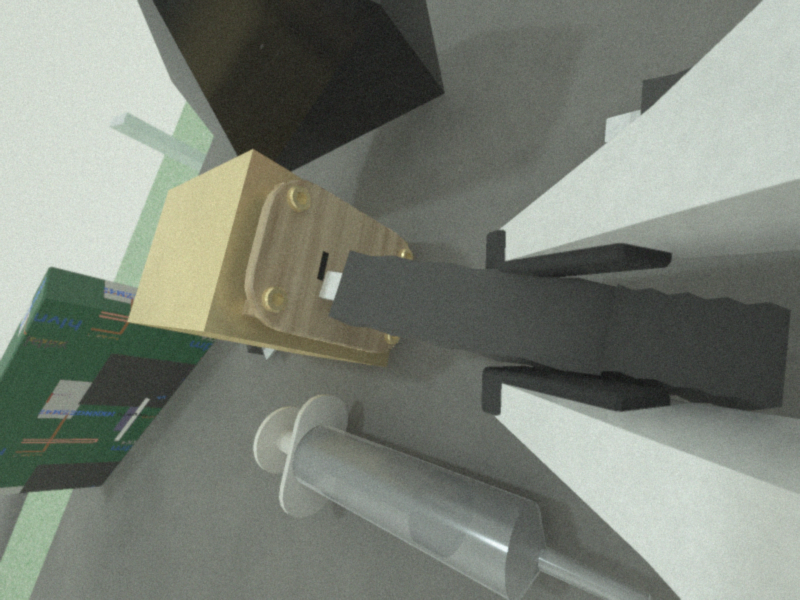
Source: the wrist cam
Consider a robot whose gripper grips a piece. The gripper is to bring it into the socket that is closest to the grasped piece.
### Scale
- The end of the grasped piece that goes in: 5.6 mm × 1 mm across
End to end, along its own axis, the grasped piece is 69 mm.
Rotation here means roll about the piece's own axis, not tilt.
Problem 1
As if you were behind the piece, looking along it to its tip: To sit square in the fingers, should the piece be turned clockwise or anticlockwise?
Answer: Anticlockwise
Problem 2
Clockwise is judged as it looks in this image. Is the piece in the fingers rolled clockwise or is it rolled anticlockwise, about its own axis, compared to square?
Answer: Clockwise
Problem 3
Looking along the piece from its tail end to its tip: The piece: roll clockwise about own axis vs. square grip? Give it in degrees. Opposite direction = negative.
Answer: 14
